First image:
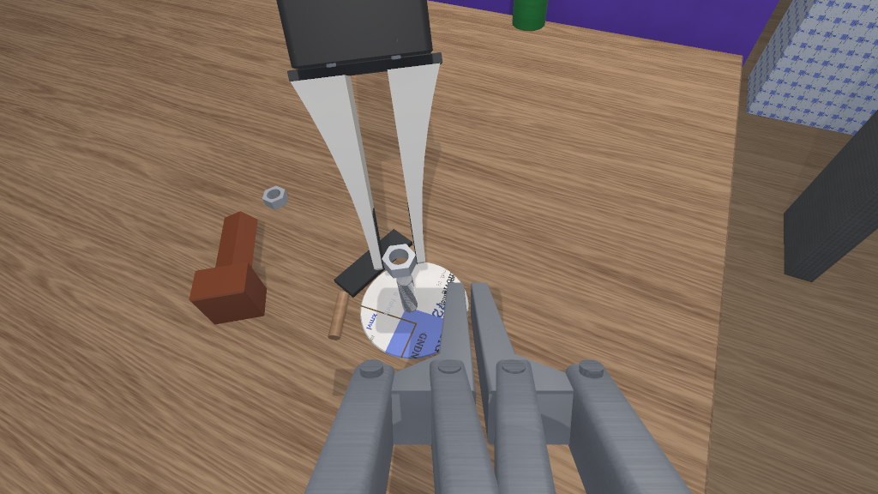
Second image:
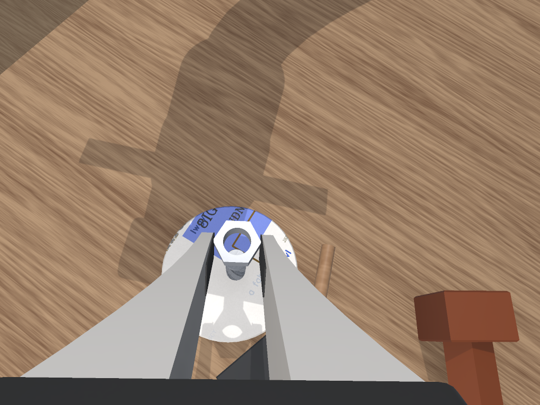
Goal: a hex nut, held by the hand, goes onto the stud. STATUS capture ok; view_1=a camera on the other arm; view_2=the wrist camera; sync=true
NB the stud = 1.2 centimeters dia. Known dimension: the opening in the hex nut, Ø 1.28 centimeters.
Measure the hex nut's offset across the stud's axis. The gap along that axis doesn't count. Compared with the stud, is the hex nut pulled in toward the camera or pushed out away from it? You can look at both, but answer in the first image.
Pulled in
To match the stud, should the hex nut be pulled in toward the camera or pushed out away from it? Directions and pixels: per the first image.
Pushed out
